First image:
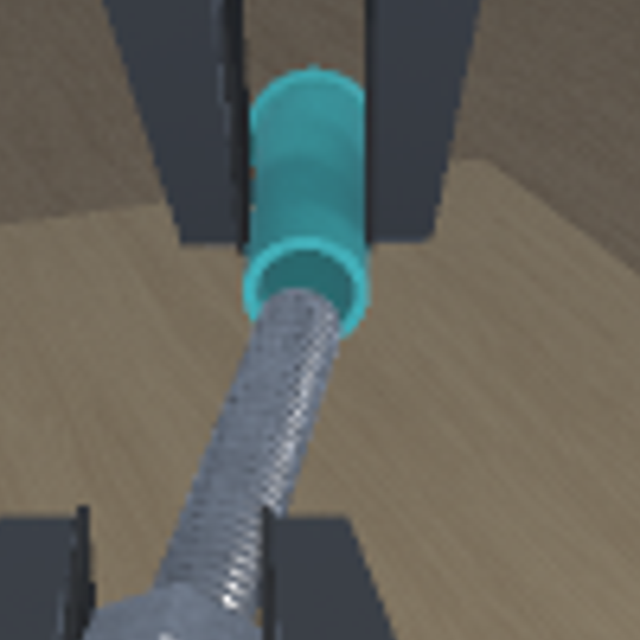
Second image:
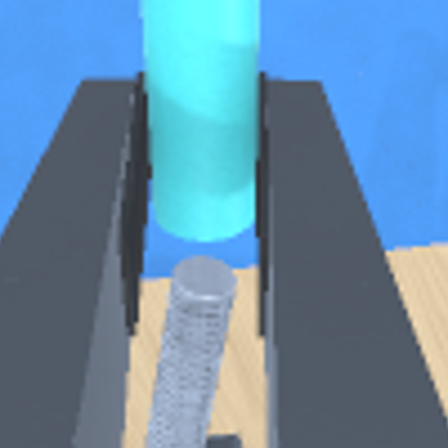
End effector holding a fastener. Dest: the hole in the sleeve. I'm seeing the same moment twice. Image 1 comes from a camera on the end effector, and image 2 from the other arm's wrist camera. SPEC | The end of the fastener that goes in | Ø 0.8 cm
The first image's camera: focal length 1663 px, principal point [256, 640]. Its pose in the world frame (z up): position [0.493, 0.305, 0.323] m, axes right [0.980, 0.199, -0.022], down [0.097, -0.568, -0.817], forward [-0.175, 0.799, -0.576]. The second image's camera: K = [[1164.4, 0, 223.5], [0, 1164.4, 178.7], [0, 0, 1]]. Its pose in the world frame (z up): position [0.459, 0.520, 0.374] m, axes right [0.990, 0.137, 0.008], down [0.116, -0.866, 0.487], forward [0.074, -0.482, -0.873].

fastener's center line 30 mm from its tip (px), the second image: [174, 445]

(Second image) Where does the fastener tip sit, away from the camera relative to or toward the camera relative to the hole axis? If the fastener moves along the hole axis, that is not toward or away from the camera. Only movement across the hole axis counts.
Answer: toward

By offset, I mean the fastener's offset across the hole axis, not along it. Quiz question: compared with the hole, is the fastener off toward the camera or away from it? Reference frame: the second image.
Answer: Toward it
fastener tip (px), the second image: [205, 275]
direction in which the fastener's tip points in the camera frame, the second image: [0.14, -0.80, -0.58]
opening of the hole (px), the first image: [305, 293]
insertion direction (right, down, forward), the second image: [-0.01, -0.81, -0.59]
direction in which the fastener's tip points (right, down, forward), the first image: [0.20, -0.66, 0.73]

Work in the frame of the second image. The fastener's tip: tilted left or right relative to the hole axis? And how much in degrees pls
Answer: right, 9 degrees

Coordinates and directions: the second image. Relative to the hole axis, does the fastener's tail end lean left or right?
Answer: left
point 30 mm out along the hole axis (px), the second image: [210, 390]
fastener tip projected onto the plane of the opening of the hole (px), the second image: [203, 218]
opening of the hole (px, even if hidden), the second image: [205, 208]
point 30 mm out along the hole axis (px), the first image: [296, 480]
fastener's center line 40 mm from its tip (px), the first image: [202, 605]
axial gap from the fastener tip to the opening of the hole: 8.6 mm
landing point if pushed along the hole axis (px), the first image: [303, 276]
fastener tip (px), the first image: [300, 324]

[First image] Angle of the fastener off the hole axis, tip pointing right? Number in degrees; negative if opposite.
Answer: 9

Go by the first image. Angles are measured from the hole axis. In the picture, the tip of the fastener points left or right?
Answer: right
